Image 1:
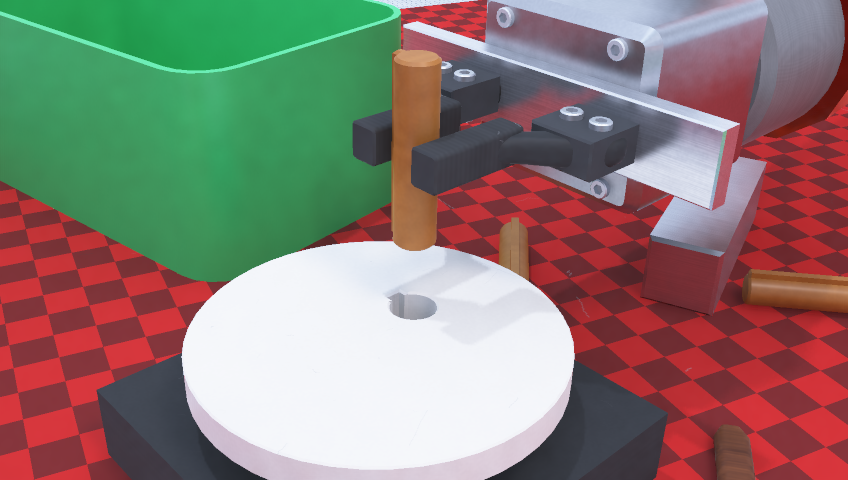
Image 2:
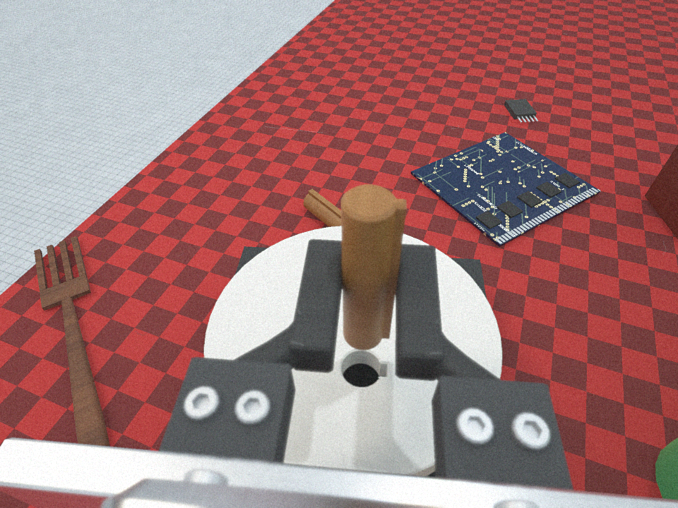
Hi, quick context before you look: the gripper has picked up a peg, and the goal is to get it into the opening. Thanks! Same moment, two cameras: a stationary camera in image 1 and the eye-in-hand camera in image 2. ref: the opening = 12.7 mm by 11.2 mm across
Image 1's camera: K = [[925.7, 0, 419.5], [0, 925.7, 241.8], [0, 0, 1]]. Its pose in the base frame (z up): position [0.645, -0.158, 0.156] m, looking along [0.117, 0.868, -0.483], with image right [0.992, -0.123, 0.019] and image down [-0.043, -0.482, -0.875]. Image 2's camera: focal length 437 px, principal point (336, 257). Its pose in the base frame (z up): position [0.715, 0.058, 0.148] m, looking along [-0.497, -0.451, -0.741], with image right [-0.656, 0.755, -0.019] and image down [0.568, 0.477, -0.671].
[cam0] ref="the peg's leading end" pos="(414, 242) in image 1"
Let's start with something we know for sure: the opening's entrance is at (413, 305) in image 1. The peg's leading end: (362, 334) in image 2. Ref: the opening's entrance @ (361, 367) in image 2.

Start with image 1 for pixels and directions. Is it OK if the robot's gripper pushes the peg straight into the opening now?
Yes. It's lined up and straight, so guide it straight in.
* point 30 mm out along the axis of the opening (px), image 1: (415, 189)
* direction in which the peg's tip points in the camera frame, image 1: [-0.02, 0.88, 0.48]
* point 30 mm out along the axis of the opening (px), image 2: (364, 302)
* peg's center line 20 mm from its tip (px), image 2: (365, 283)
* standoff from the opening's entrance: 17.0 mm
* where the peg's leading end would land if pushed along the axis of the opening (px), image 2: (361, 367)
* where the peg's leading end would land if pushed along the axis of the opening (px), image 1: (413, 305)
